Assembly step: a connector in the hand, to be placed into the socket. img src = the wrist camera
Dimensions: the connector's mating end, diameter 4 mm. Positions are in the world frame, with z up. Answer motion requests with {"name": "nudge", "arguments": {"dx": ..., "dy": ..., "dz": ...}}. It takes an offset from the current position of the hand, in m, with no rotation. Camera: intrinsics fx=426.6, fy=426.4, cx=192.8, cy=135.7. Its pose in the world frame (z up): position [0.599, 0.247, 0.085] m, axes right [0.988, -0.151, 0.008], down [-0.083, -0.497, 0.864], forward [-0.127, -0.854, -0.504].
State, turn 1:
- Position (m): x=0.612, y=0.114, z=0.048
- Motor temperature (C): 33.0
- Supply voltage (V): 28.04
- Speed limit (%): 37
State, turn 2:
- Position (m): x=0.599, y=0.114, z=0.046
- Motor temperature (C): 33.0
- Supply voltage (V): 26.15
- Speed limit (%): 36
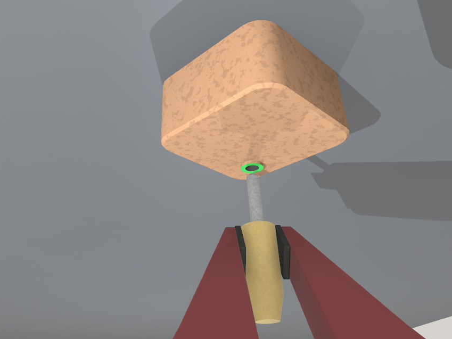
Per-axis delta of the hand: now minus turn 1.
x=-0.013, y=0.000, z=-0.002
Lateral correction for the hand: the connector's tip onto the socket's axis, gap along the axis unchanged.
{"name": "nudge", "arguments": {"dx": 0.000, "dy": 0.001, "dz": 0.000}}
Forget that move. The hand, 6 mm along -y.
{"name": "nudge", "arguments": {"dx": 0.000, "dy": -0.006, "dz": 0.000}}
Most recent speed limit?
36%
